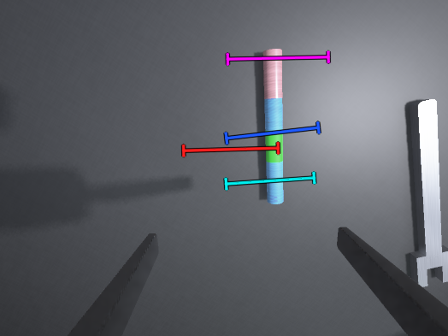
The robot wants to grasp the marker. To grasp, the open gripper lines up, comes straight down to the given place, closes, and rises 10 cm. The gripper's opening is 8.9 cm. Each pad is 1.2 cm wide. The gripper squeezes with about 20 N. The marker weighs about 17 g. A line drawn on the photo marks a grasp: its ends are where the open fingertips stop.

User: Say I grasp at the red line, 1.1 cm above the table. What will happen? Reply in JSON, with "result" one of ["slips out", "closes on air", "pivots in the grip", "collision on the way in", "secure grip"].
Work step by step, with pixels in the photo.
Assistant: Open fingertips: (183, 150) and (278, 148)
Way in: a finger hits the marker at (279, 153).
Answer: {"result": "collision on the way in"}
